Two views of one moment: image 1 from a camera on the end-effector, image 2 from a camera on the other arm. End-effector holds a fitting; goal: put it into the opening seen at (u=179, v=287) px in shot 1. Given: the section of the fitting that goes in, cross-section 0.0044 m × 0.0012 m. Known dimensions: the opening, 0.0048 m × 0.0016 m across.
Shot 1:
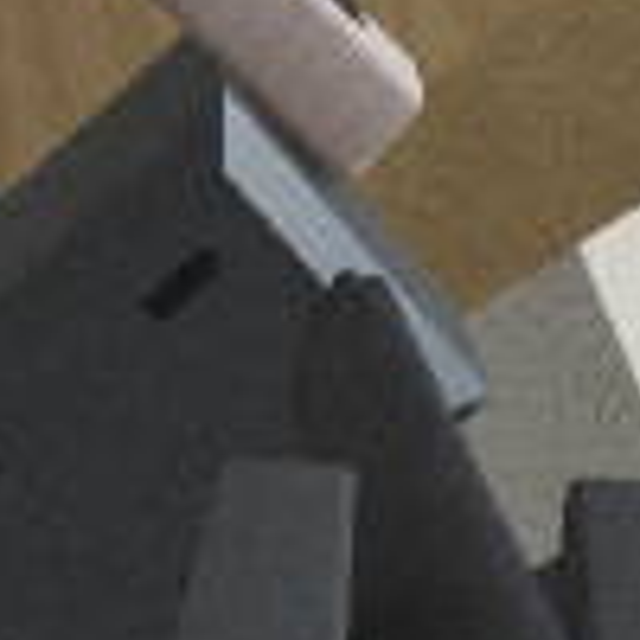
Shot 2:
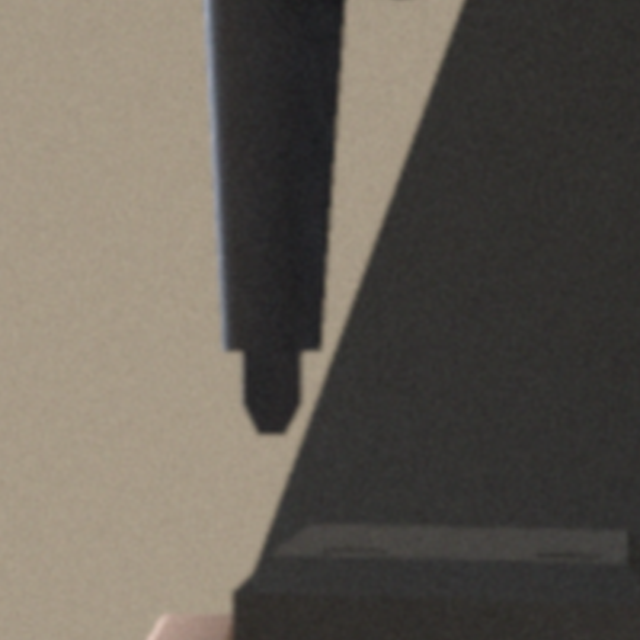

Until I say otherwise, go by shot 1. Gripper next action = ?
Roll the fitting 17° clockwise, as seen from its tail end. Shift the fitting 7 mm left. Then slide it straight in.

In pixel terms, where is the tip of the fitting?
[329, 294]

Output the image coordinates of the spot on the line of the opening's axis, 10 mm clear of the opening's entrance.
[195, 366]

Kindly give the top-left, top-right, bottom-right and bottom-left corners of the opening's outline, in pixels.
[134, 308], [204, 244], [224, 266], [154, 331]

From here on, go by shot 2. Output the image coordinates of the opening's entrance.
[356, 550]

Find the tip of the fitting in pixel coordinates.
[271, 434]

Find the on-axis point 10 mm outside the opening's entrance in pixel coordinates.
[357, 410]

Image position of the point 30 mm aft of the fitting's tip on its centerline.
[275, 7]

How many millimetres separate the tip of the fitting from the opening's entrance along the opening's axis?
8 mm

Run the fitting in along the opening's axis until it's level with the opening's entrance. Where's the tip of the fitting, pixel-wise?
[271, 543]

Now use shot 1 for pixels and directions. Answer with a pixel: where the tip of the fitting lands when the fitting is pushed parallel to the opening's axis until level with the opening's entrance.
[309, 236]
